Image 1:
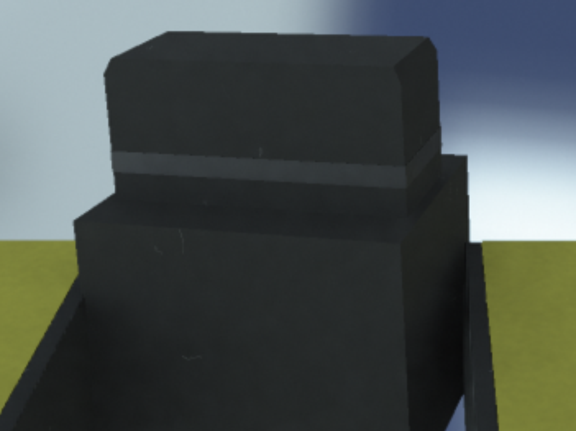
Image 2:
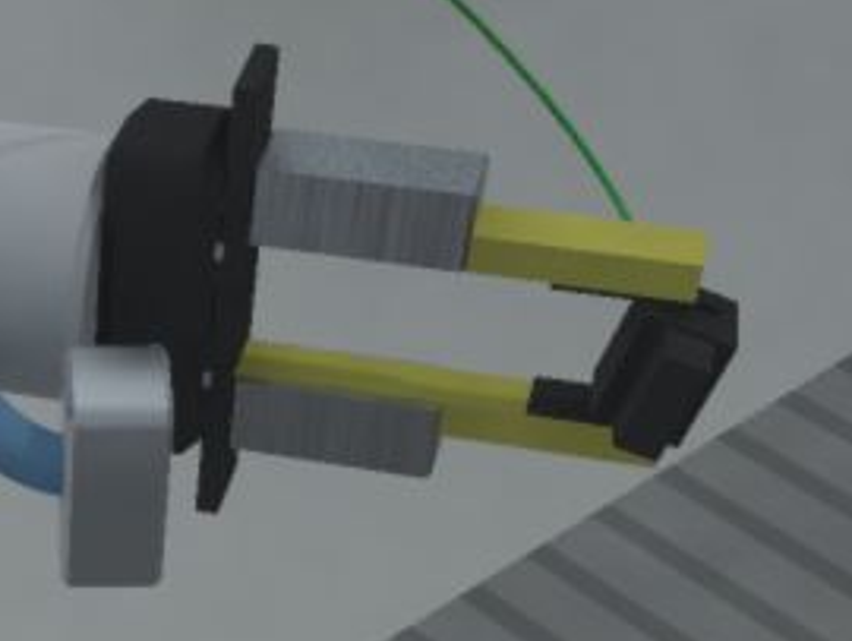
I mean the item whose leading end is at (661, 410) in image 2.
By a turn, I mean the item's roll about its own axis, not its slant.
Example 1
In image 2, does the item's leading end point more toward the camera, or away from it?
Toward

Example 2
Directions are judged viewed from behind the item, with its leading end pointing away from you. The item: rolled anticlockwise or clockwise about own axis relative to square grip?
Anticlockwise
